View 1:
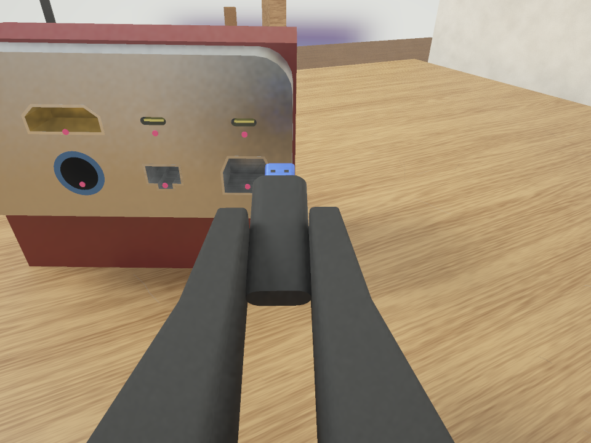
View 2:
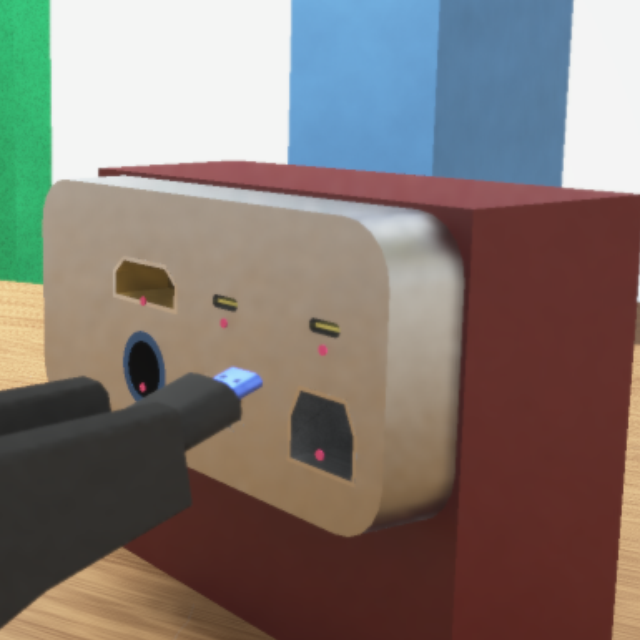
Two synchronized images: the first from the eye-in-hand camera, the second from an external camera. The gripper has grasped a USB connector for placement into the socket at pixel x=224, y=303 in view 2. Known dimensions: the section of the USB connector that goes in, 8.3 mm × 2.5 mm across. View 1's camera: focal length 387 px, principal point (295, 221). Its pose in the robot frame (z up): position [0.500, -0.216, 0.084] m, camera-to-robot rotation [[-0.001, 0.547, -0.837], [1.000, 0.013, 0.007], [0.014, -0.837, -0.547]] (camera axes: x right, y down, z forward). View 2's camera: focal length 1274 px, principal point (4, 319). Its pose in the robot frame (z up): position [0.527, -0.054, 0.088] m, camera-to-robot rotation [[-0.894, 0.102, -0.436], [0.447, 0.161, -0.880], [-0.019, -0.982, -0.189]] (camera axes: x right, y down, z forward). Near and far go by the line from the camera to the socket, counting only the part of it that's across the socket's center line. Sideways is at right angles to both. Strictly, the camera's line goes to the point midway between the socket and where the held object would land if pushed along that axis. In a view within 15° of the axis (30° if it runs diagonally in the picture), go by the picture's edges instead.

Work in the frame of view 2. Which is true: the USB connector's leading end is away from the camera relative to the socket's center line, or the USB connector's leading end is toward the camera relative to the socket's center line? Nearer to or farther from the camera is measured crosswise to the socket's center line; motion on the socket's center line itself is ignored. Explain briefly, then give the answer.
View 2: leading end at (247, 376), socket at (224, 303)
View 1: leading end at (279, 165), socket at (153, 121)
Let g be the gap along the axis, d the offset away from view 2's camera, and s the offset downward in view 2
s ≈ 13.9 mm
In view 2 it looks -2.2 mm out along the axis: 0.81 g + 0.58 d - 0.02 s = -2.2
In view 1 it looks 31.7 mm across the axis (right is positive): -0.47 d + 0.88 s = 31.7
Solving: g = 27.3 mm, d = -41.4 mm
Answer: toward
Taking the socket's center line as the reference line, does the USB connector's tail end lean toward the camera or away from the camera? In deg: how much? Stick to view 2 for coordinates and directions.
away, 4 degrees
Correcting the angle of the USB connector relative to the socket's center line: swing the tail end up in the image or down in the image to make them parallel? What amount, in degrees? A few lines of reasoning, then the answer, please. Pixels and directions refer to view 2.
Leading end at (247, 376)
10 mm back along its center line: (200, 403)
If it were straight, that would be at (197, 384)
The difference has a component of 19.7 px down in the image
At about 6.18 px/mm, that's 19.7 / 6.18 = 3.2 mm
Its tail end leans asin(3.2 / 10) = 19° that way, so its leading end points up in the image
Answer: up, 19 degrees
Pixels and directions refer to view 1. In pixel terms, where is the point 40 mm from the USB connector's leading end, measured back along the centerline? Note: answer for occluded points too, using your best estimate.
(278, 294)
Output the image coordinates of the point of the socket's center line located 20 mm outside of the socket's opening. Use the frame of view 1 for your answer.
(131, 143)
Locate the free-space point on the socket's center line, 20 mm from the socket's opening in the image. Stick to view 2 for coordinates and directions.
(141, 312)
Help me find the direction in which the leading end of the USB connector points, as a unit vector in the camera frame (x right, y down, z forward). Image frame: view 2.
[0.83, -0.42, 0.37]
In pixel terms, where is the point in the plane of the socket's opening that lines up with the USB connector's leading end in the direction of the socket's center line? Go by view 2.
(373, 357)
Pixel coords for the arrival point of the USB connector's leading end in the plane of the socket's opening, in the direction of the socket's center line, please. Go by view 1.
(282, 131)
